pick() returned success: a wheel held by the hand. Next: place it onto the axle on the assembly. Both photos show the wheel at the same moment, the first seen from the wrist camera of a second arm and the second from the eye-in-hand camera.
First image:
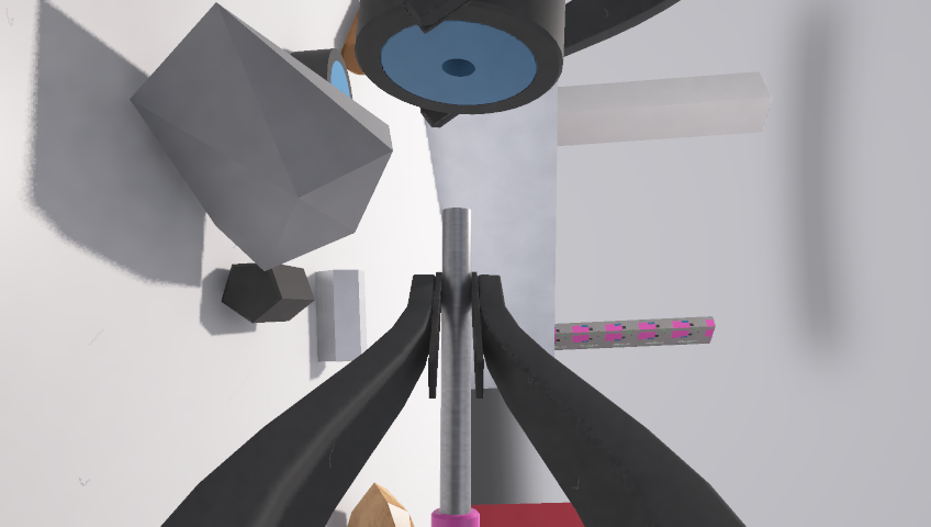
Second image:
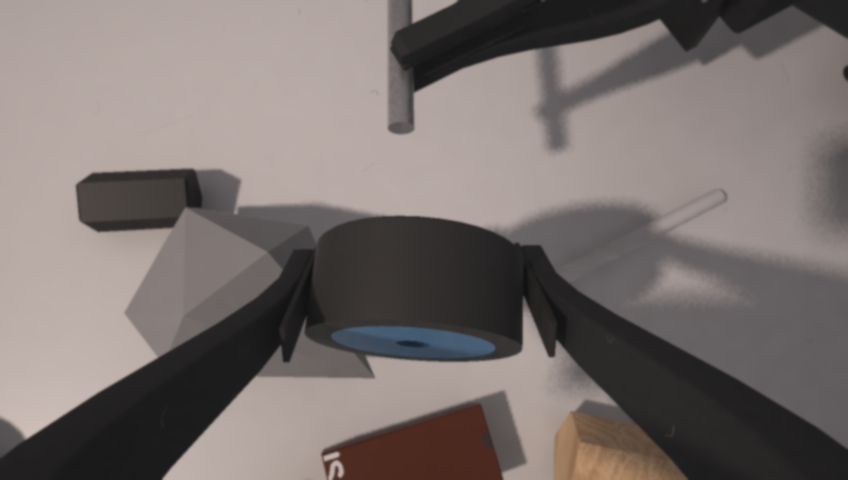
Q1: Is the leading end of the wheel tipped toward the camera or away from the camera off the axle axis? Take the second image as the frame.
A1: away
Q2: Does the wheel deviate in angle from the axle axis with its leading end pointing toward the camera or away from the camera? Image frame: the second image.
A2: away
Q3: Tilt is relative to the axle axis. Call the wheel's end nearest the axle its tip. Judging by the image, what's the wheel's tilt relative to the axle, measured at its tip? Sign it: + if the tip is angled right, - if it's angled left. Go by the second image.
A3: 5°
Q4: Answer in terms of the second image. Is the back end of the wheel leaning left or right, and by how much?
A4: Left, 5°
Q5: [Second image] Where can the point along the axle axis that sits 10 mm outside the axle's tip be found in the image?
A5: (401, 165)
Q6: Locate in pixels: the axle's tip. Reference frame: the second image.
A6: (401, 128)
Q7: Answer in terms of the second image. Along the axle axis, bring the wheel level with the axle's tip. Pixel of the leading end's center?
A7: (417, 127)
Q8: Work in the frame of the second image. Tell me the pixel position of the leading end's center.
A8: (420, 254)
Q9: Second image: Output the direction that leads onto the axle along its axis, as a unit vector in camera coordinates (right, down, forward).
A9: [-0.02, -0.96, 0.29]
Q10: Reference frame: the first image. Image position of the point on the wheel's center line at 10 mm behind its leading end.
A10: (461, 28)
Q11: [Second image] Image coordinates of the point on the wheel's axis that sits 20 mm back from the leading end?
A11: (413, 340)
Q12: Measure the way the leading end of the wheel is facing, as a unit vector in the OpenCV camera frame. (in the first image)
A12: [-0.07, 0.97, -0.24]
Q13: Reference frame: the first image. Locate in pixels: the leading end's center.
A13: (458, 67)
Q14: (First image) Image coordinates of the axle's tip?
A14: (456, 211)
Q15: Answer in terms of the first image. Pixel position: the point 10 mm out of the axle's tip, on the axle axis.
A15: (457, 168)
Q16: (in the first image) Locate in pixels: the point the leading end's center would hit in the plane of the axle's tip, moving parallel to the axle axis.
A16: (457, 206)
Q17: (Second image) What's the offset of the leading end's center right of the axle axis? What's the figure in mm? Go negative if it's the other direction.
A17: 4.1
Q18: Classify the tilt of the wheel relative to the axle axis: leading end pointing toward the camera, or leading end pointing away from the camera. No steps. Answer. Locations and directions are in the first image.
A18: toward
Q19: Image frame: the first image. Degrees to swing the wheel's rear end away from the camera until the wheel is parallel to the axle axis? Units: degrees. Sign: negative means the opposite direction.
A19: -5
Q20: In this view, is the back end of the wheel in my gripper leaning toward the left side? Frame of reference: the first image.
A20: No
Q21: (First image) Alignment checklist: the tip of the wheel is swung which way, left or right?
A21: left
